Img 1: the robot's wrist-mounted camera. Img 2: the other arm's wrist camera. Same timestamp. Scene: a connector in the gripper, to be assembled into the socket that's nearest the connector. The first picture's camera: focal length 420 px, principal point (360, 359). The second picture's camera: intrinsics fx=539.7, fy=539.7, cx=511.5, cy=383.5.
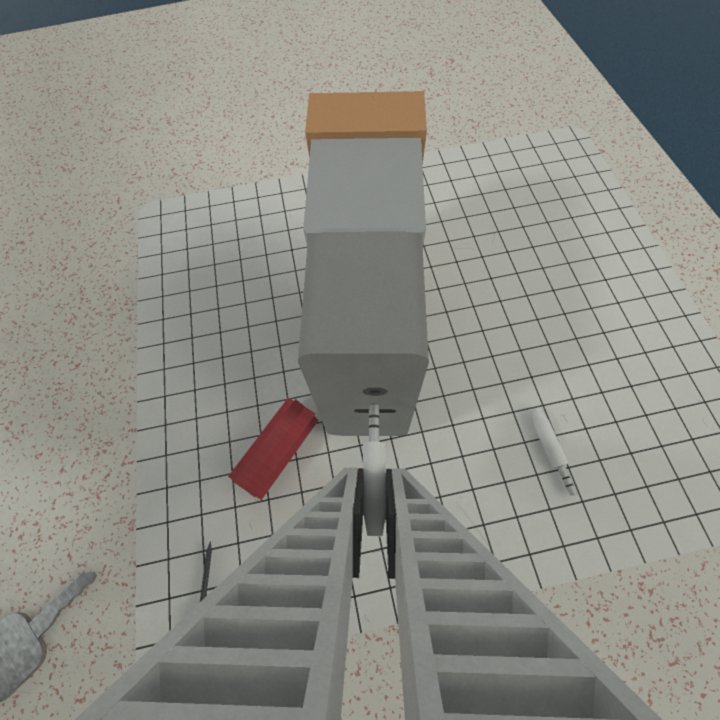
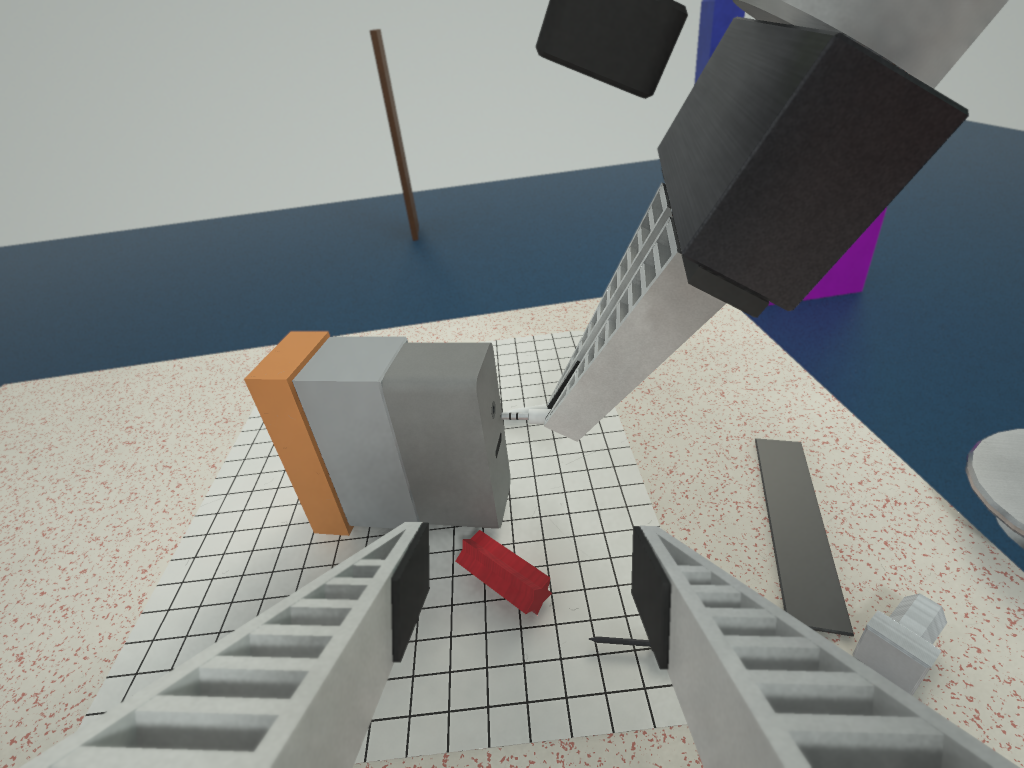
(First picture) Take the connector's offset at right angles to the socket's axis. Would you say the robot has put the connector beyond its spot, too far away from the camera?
Yes
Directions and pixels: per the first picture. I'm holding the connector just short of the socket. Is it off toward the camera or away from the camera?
It's off away from the camera.
